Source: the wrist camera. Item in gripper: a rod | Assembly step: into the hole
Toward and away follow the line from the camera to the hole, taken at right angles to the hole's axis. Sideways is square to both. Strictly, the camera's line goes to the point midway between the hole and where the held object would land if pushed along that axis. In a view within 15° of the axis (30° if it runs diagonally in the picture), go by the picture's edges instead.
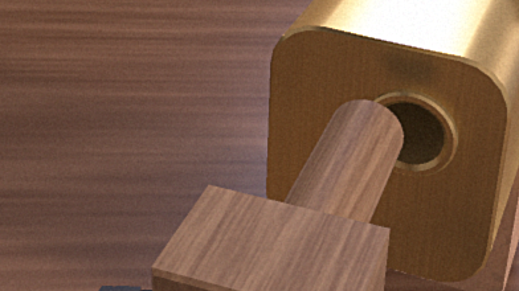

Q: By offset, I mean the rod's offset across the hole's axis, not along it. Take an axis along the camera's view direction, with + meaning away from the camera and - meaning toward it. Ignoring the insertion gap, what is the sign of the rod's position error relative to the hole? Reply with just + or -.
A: -
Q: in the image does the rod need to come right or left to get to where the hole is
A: right
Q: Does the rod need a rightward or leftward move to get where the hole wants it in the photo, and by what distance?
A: Rightward, 5.6 mm
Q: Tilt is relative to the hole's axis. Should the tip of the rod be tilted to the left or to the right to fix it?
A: The tip should be tilted to the right.
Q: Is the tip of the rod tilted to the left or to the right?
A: The tip is tilted to the left.
